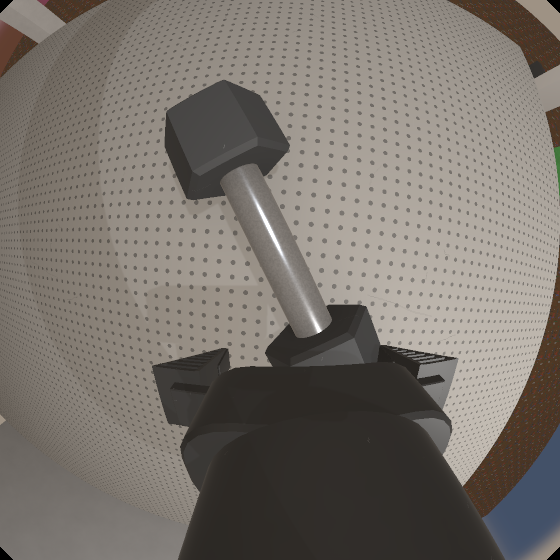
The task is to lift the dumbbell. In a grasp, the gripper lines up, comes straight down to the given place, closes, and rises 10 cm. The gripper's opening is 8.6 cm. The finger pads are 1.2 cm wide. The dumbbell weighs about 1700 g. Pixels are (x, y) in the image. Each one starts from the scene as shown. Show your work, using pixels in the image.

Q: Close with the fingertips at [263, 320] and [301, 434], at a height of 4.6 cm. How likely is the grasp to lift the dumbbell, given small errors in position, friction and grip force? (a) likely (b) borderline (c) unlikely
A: Way in: clear.
The fingers overlap it by 0.8 cm from their tips.
They meet a corner or a slope.
That's too steep for friction to hold.
Answer: c

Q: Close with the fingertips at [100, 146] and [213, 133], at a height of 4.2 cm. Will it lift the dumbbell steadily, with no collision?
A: Way in: a finger hits the dumbbell at [202, 129].
Answer: No.
